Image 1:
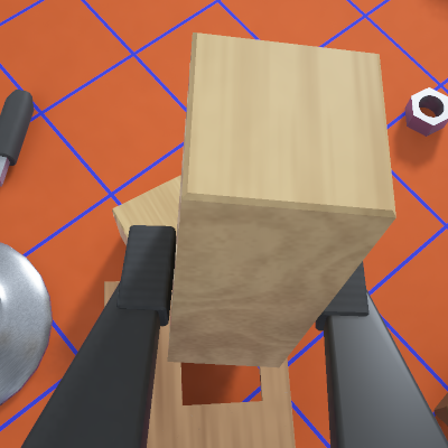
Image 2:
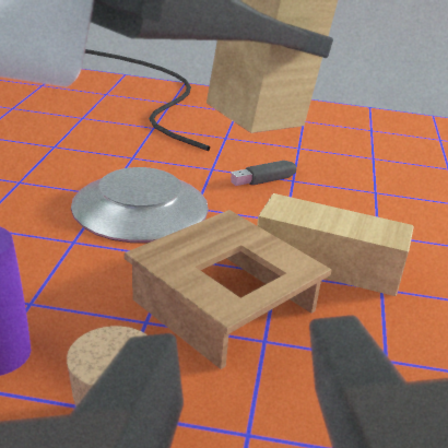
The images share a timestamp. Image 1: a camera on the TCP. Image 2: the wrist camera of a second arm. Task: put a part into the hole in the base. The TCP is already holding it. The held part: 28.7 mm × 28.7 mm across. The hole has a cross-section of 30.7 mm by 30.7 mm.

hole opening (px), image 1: (220, 363)
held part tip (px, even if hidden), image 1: (225, 312)
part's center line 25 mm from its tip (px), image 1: (237, 275)
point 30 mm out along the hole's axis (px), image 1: (223, 347)
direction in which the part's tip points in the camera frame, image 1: [-0.13, 0.39, 0.91]
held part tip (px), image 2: (255, 115)
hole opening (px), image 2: (241, 270)
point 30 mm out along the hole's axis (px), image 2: (246, 214)
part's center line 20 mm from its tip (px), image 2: (265, 67)
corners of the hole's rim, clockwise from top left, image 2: (194, 266), (241, 245), (286, 273), (240, 298)
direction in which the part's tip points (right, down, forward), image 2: [-0.20, 0.81, 0.55]
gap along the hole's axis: 75.3 mm
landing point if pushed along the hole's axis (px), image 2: (239, 268)
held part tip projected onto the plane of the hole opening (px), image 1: (217, 362)
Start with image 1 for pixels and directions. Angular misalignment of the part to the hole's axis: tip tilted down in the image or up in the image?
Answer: down
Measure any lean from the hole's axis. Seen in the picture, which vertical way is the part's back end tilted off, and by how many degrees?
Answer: Up, 5°
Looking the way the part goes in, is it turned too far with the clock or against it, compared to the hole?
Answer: With it
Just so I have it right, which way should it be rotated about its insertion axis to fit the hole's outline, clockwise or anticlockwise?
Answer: Anticlockwise
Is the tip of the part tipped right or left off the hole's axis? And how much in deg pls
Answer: 4° left
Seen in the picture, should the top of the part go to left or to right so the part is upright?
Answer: left
